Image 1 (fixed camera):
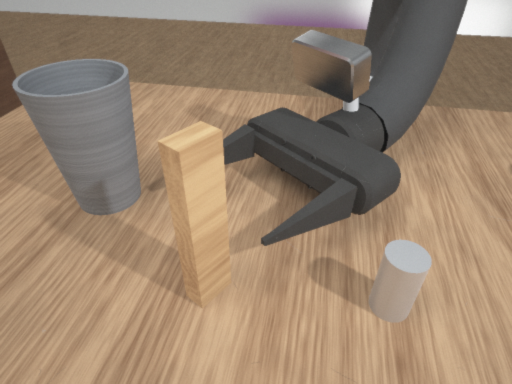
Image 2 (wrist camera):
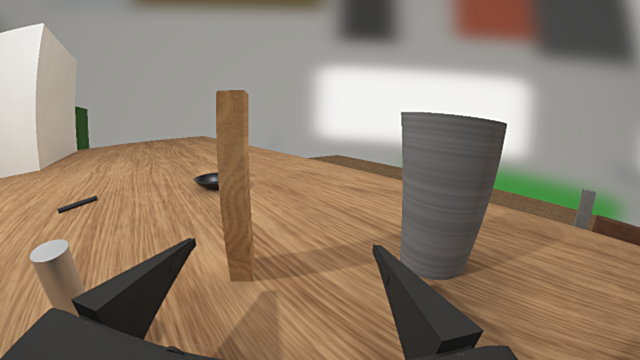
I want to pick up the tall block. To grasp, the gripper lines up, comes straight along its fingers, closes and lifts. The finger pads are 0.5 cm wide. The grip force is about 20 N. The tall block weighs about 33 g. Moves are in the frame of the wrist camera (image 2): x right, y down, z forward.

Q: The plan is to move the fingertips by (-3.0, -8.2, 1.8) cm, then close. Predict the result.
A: It's held firmly, and lifts cleanly.
